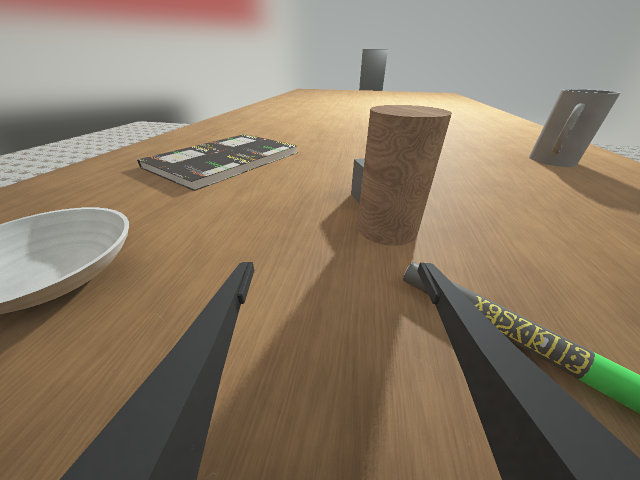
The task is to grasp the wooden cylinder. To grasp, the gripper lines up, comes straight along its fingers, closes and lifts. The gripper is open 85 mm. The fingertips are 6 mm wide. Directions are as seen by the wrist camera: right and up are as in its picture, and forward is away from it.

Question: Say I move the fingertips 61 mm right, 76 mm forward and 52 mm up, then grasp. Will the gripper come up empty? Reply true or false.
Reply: true

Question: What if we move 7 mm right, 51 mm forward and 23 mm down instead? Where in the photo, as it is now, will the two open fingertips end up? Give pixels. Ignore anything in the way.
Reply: (282, 290) and (401, 290)

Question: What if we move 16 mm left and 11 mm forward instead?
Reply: (230, 263) and (381, 264)
